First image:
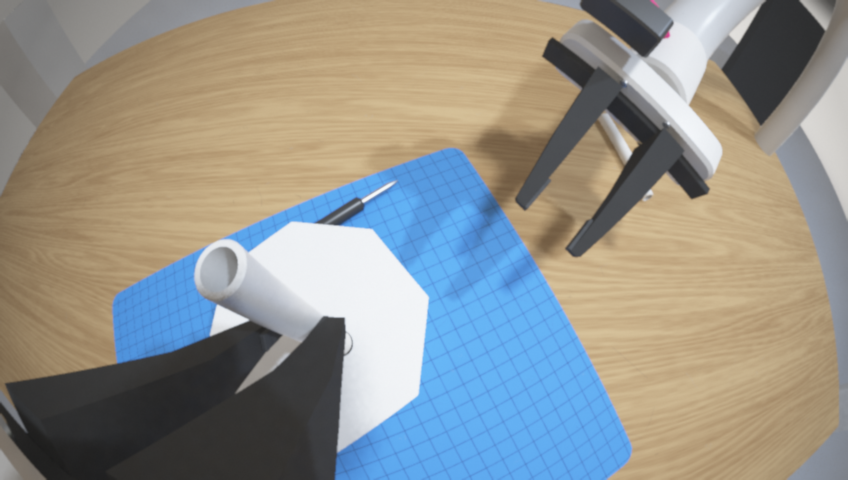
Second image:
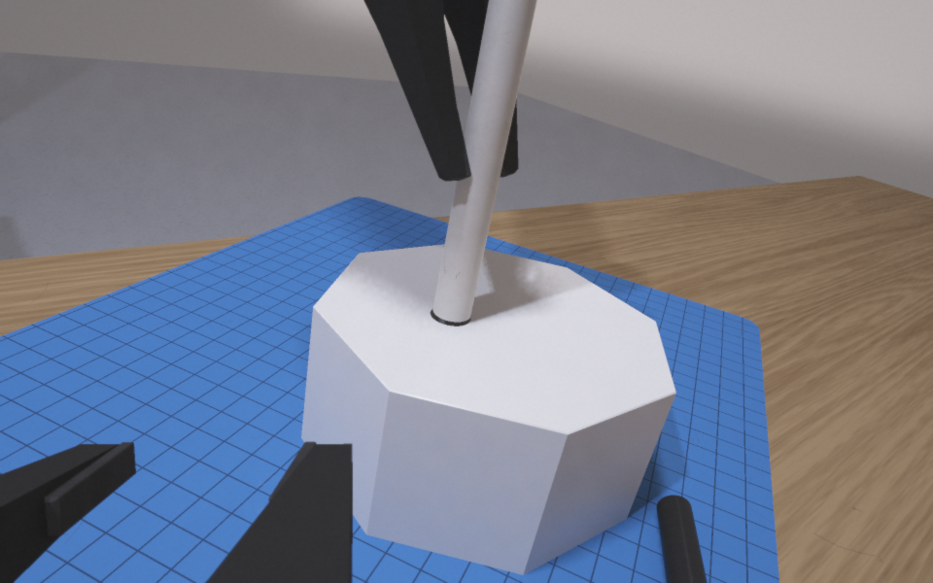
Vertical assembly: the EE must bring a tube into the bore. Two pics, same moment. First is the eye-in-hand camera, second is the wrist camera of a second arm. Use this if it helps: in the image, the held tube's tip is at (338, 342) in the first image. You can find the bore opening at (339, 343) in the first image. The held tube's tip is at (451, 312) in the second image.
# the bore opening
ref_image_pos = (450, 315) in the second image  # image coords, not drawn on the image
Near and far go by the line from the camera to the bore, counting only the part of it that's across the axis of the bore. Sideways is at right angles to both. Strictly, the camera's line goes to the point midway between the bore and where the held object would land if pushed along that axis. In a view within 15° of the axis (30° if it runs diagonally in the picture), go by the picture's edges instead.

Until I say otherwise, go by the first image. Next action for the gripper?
It's lined up and straight, so guide it straight in.
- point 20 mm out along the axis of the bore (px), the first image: (328, 337)
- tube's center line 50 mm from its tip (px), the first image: (305, 324)
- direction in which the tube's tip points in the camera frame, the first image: [-0.02, 0.43, 0.90]
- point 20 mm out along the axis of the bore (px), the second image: (460, 263)
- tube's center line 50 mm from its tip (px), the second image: (479, 172)
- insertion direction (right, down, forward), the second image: [-0.18, 0.89, 0.42]
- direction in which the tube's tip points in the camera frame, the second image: [-0.18, 0.89, 0.42]
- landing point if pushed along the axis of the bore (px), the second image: (451, 316)
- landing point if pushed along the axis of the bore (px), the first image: (339, 342)
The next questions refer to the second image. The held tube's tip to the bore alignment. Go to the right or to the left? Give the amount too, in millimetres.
0 mm
